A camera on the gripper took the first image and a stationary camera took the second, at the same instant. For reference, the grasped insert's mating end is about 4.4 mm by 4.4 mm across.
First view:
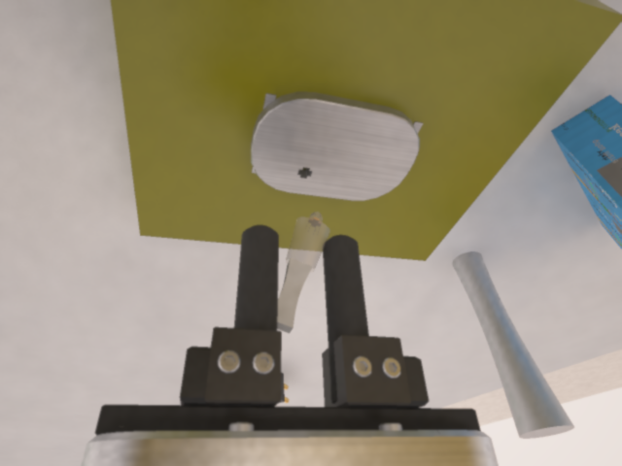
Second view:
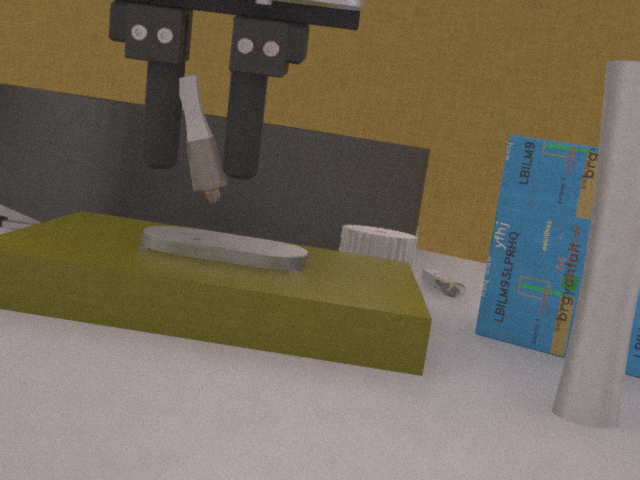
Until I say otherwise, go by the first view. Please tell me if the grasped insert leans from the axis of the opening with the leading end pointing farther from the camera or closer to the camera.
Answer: Closer
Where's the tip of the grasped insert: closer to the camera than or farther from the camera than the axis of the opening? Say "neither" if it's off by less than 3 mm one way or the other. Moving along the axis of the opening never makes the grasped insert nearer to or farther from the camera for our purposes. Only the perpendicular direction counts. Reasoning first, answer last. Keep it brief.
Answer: The first view: leading end at (317, 213), opening at (304, 172)
The second view: leading end at (214, 201), opening at (197, 239)
Let g be the gap along the axis, d the offset away from the first view's camera, and s the offset to the right in the first view
s ≈ 2.5 mm
In the first view it looks 14.6 mm out along the axis: 0.65 g + 0.76 d - 0.01 s = 14.6
In the second view it looks 13.1 mm out along the axis: 0.99 g - 0.13 d + 0.03 s = 13.1
Solving: g = 14.1 mm, d = 7.2 mm
Answer: Farther
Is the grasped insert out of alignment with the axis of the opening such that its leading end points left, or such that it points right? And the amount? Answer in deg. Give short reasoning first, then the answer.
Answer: Leading end at (317, 213)
30 mm back along its center line: (291, 288)
If it were straight, that would be at (328, 287)
The difference has a component of 36.6 px left
At about 3.36 px/mm, that's 36.6 / 3.36 = 10.9 mm
Its back end leans asin(10.9 / 30) = 21° that way, so its leading end points right
Answer: Right, 21°
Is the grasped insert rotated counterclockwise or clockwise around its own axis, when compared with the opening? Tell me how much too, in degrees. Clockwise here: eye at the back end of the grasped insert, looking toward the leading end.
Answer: 0°
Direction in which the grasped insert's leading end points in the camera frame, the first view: [0.28, -0.77, 0.57]
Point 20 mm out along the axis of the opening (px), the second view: (205, 181)
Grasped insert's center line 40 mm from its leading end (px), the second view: (187, 83)
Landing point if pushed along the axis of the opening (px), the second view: (208, 243)
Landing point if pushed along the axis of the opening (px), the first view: (313, 186)
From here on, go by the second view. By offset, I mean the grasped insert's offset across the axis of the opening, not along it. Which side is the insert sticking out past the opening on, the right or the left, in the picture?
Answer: right
